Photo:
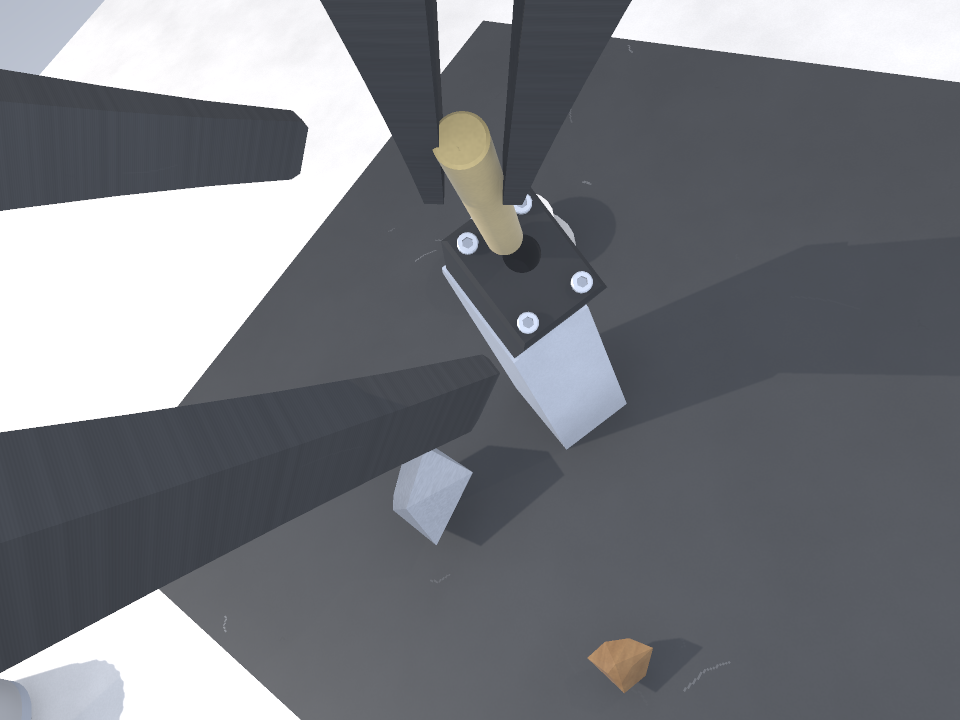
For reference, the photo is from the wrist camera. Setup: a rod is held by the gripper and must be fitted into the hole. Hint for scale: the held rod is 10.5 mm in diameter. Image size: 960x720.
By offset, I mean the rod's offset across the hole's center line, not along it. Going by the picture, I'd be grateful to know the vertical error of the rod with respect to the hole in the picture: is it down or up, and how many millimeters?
Up, 4.0 mm
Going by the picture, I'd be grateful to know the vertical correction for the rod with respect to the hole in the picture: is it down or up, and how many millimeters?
Down, 4.0 mm
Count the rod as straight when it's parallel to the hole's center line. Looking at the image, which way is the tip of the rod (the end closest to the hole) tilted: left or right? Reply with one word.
right
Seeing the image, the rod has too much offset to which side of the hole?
The left
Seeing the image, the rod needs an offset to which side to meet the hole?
The right
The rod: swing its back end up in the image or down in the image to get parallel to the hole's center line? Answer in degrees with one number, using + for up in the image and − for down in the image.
0
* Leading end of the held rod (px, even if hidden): (504, 237)
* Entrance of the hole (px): (521, 253)
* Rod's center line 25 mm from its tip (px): (495, 216)
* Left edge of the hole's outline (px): (502, 253)
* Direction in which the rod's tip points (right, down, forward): [0.13, 0.05, 0.99]
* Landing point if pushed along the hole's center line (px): (504, 239)
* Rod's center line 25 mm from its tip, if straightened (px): (508, 216)
